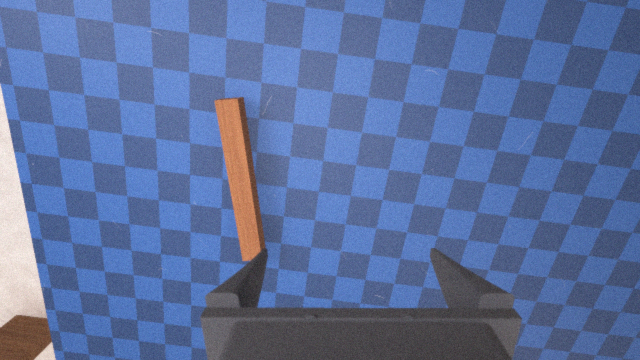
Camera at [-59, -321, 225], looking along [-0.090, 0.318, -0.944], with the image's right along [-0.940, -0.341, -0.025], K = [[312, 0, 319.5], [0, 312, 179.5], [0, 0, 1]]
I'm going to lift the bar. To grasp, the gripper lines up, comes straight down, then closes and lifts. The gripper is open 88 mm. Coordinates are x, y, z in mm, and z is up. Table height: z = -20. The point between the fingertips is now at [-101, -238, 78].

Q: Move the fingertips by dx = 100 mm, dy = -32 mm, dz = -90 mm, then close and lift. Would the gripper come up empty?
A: No
